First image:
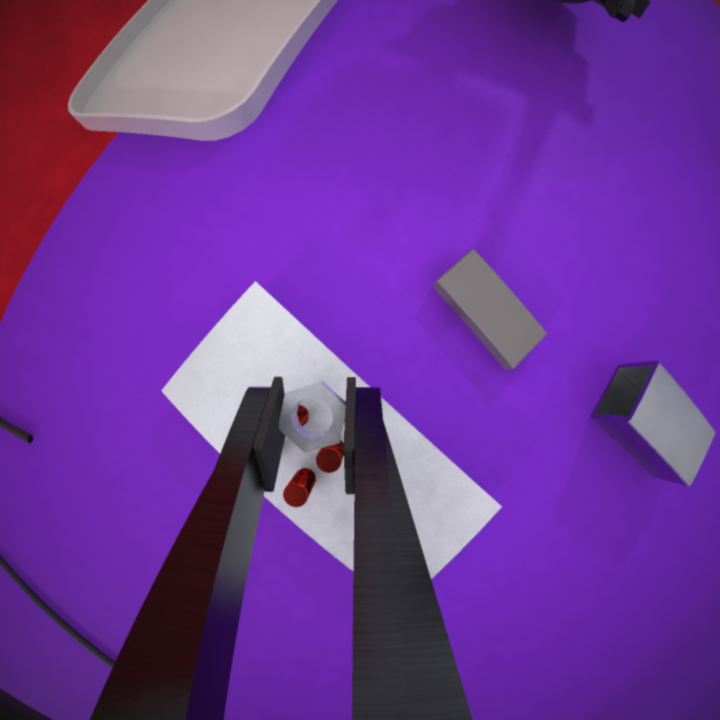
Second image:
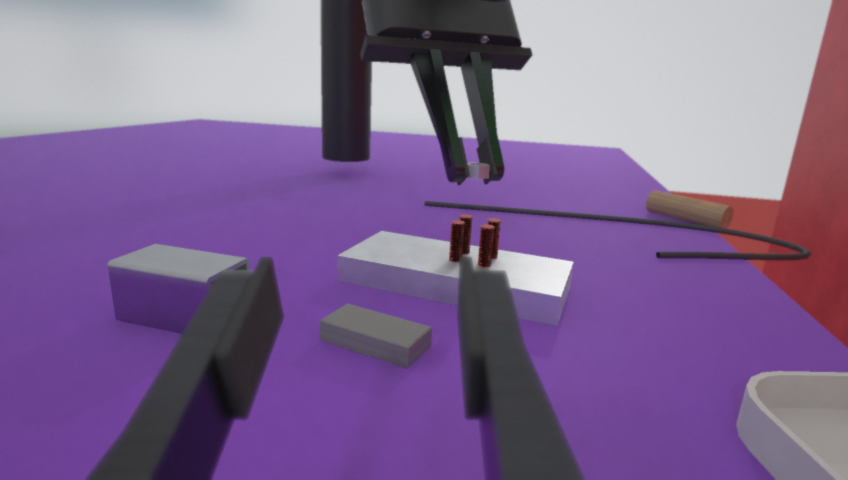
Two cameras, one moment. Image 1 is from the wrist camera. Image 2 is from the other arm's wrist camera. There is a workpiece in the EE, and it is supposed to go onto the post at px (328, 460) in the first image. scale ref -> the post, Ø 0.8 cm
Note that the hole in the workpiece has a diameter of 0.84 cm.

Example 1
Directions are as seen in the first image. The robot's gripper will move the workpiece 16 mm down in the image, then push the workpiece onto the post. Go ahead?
No. Swing the workpiece's back end 3° up in the image, pivoting on its leading end. Then make that move, and guide it straight on.
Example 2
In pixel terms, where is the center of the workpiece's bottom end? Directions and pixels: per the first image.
[315, 413]
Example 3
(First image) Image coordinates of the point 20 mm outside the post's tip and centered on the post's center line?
[322, 476]
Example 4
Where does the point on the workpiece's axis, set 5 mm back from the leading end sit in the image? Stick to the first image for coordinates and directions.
[313, 416]
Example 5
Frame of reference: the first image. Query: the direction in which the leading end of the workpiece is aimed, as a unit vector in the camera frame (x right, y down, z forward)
[0.00, 0.02, 1.00]
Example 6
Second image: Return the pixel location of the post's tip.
[457, 222]
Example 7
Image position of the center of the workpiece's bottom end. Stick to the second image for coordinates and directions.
[474, 177]
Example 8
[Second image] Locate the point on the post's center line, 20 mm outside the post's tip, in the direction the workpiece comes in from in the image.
[460, 187]
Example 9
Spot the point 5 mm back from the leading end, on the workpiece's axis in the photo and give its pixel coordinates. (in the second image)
[475, 167]
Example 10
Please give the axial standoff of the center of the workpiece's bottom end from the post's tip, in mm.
28
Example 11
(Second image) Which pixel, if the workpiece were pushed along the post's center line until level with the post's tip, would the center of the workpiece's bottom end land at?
[471, 230]
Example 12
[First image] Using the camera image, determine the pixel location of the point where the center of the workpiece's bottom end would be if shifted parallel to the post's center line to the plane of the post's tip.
[326, 406]
